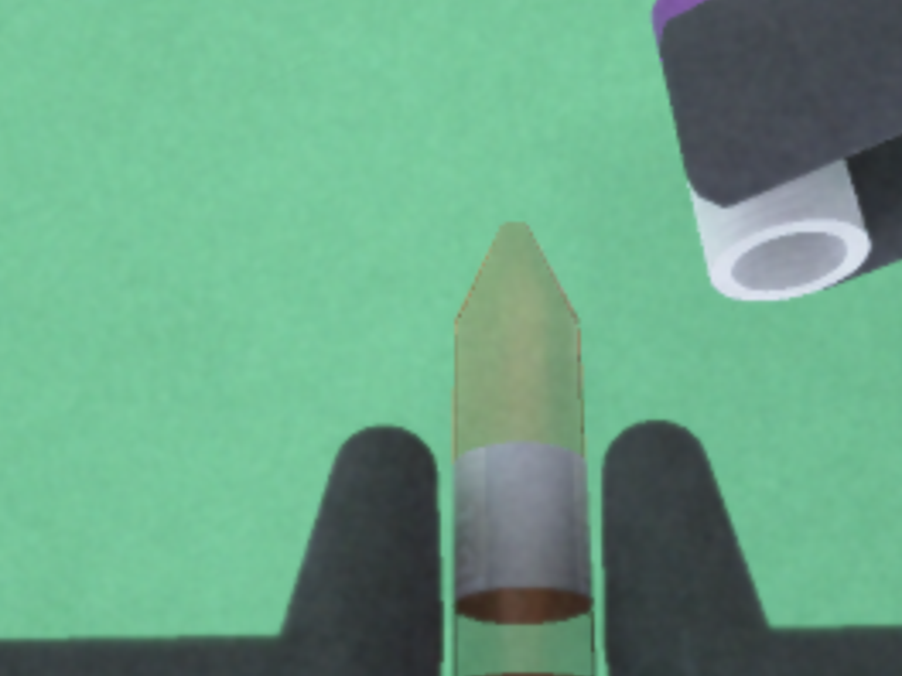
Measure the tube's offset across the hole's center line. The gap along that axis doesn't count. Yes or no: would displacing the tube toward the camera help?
No
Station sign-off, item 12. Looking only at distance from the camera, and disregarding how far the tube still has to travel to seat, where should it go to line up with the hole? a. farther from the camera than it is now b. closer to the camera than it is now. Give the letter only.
a
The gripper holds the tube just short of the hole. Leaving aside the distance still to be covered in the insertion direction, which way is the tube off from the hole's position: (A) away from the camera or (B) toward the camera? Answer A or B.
B
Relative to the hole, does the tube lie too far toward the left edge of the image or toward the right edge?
It lies too far toward the left edge.
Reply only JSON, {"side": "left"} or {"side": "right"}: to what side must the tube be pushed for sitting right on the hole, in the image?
{"side": "right"}
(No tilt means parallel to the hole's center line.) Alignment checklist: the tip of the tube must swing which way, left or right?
left
